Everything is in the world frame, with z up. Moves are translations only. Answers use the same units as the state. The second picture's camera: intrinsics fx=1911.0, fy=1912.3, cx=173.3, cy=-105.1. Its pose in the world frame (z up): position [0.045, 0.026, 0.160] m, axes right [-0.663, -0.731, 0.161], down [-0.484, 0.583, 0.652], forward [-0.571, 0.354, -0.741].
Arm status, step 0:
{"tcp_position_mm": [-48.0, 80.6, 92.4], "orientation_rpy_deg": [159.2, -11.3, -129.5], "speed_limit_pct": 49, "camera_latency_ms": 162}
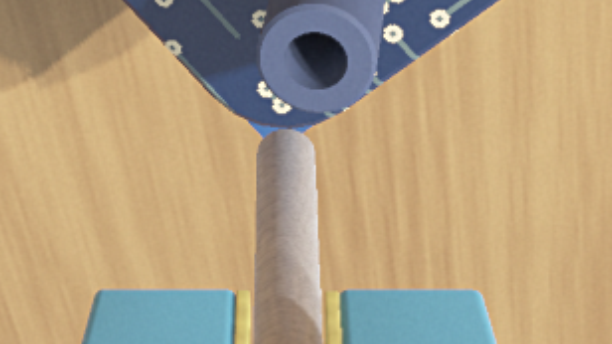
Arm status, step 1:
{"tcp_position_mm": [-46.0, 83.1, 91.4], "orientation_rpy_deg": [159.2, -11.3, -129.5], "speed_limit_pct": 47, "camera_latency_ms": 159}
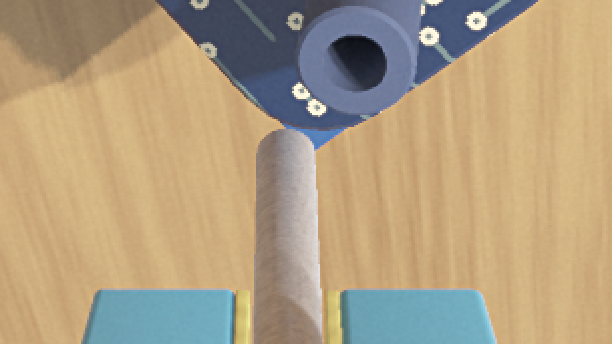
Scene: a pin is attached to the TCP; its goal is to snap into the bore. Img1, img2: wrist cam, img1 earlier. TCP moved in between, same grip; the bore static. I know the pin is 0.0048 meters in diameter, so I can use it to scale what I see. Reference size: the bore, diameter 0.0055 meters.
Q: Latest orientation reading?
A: [159.2, -11.3, -129.5]
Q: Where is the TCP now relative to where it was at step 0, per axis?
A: [2.0, 2.5, -1.0]
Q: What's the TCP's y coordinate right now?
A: 83.1
